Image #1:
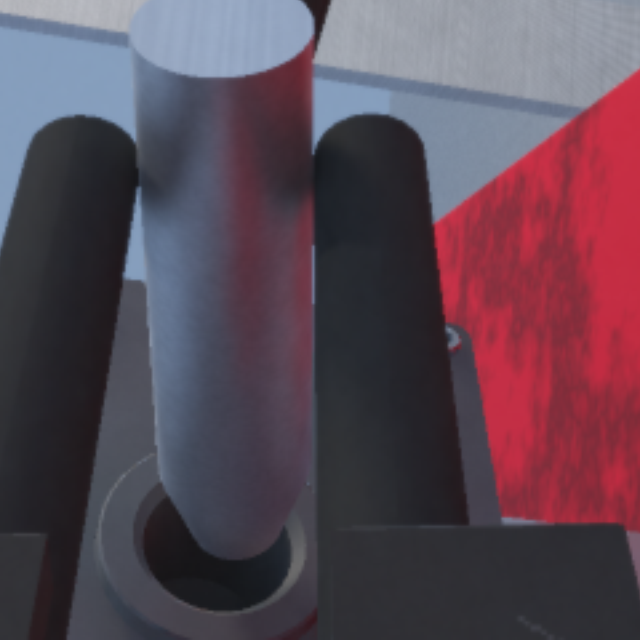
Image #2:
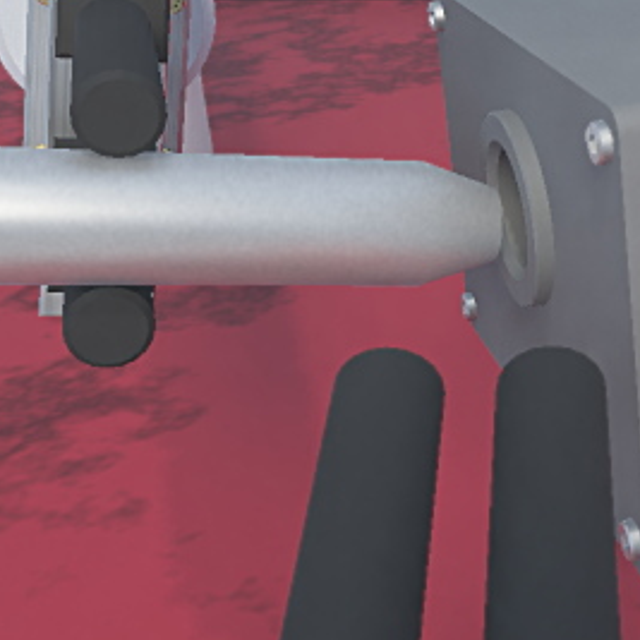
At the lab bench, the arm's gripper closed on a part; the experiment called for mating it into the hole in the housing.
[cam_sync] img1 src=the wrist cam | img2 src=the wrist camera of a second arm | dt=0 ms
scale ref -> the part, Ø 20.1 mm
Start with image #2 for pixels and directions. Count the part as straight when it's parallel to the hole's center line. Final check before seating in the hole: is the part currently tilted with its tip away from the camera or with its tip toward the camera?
It is tilted with its tip 4° away from the camera.

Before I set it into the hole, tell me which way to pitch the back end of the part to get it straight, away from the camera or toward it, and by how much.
Away from the camera by 4°

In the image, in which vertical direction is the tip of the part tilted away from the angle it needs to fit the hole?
Down

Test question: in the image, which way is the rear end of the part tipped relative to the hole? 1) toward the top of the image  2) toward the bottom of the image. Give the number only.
1

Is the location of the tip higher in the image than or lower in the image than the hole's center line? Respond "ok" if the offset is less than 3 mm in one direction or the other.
ok

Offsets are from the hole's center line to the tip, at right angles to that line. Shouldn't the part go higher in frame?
Yes
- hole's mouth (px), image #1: (220, 536)
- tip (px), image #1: (237, 520)
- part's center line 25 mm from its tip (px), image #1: (233, 385)
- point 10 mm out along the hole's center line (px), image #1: (234, 485)
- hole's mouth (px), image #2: (505, 210)
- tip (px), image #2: (491, 224)
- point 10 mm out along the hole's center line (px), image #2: (446, 221)
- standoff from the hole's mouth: 0.27 cm
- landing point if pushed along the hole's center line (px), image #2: (507, 221)
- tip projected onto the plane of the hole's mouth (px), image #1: (233, 534)

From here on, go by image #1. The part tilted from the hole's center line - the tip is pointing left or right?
right

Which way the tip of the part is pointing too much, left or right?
It points too much to the right.

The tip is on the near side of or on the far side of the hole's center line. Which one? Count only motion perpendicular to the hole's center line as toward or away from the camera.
far side
